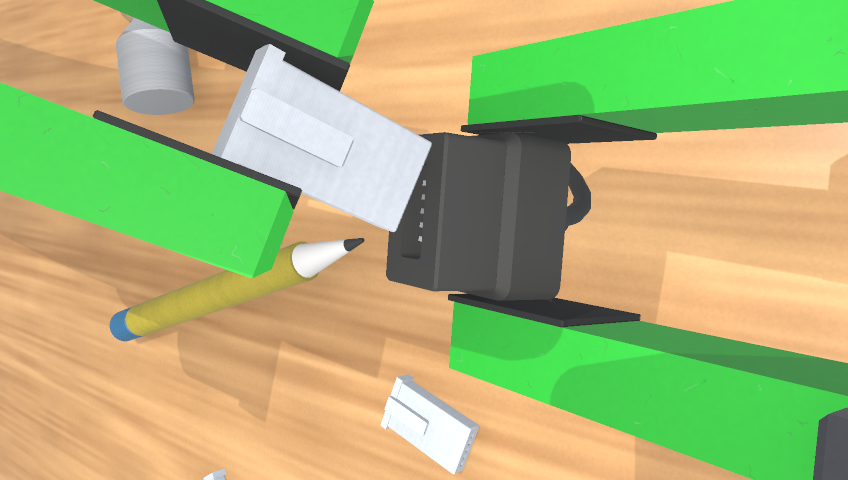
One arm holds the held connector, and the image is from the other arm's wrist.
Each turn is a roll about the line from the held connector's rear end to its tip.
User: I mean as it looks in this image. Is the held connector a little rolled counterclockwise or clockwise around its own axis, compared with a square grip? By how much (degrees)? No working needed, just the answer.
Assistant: Clockwise, 6 deg
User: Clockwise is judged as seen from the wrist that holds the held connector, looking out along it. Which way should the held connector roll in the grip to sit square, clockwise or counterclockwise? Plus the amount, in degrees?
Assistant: Counterclockwise, 6 deg
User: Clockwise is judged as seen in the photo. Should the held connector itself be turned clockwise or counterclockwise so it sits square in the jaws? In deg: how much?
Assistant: Counterclockwise, 6 deg
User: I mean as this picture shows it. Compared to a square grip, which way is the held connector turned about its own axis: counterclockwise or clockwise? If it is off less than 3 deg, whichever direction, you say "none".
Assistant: Clockwise
